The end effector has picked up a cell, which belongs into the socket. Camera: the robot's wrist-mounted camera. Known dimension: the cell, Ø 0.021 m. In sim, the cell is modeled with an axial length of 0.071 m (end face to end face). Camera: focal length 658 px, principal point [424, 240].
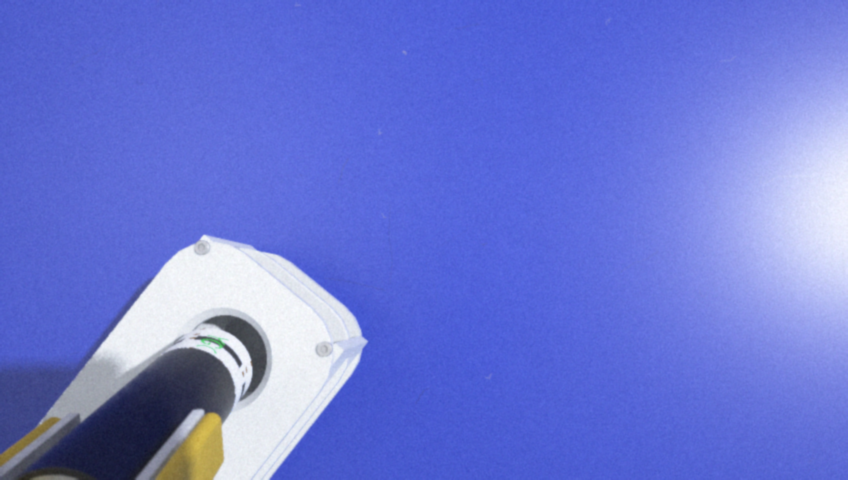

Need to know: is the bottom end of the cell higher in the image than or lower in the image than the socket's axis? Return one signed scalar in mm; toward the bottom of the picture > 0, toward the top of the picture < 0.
1.3

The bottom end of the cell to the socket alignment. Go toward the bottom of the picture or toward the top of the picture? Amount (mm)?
1.3 mm up

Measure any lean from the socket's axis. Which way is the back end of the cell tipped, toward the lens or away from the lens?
Toward the lens

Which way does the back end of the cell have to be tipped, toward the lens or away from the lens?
Away from the lens

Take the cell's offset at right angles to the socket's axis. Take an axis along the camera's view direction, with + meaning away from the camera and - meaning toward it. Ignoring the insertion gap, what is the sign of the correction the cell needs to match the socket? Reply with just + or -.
-

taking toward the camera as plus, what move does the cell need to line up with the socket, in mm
+1.4 mm

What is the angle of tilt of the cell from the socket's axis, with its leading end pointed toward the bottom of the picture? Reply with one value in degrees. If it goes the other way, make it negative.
-15

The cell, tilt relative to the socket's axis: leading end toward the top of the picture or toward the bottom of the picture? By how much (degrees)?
15° up

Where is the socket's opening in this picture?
[221, 360]

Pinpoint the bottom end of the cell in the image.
[210, 368]

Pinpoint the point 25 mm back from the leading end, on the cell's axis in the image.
[173, 409]

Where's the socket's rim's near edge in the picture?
[263, 349]

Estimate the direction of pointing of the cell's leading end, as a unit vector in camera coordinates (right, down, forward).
[-0.01, -0.16, 0.99]

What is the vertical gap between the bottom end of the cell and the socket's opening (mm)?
4.0

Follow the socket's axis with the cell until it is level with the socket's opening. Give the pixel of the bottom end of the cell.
[216, 366]
